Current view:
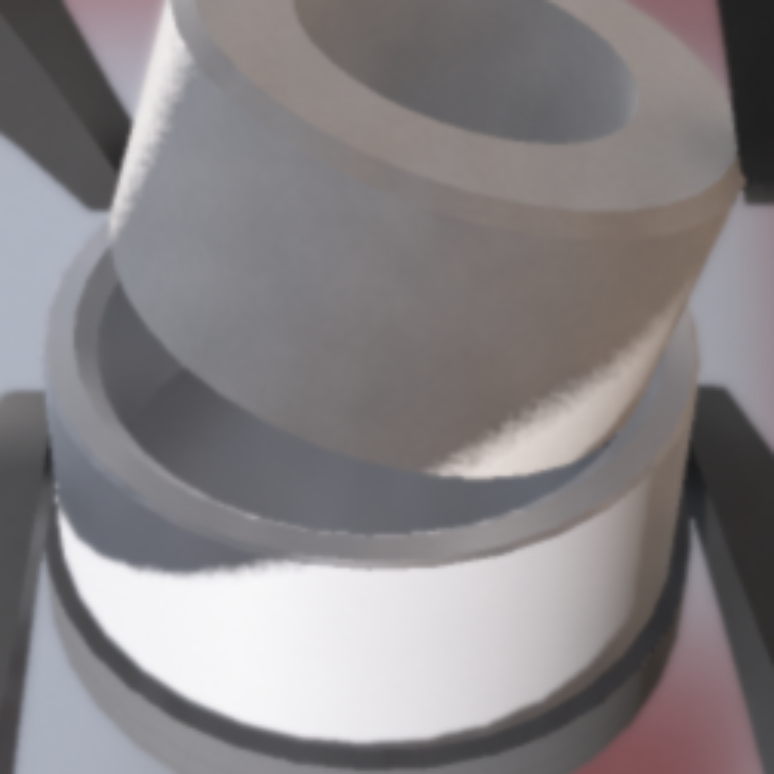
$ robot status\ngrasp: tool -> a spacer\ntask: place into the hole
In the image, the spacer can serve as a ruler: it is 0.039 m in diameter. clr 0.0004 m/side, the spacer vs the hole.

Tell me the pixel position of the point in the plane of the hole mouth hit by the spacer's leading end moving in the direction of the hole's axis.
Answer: [379, 335]

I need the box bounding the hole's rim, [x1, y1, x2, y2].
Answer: [96, 161, 642, 516]

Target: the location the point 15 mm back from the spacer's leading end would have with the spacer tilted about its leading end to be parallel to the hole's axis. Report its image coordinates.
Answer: [385, 97]

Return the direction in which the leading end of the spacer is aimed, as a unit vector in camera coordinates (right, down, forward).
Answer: [-0.25, 0.84, 0.48]

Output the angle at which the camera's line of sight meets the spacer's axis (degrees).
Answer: 56.2°

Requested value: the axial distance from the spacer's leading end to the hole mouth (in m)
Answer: 0.005 m

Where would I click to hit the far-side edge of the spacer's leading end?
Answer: [380, 135]

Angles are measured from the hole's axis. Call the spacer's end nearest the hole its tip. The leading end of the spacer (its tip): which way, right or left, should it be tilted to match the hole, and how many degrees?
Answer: Right, 15.3°

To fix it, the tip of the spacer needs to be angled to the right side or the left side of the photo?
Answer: It needs to be angled to the right side.

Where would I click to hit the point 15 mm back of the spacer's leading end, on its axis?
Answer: [445, 99]

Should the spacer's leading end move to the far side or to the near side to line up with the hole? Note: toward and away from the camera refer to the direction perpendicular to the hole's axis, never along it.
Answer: far side

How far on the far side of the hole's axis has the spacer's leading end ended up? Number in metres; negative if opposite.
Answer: -0.002

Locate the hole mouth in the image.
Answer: [367, 315]

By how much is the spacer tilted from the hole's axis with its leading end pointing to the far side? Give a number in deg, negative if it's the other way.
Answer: -3.1

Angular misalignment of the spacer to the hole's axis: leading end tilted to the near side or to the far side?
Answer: near side

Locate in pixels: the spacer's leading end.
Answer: [381, 276]
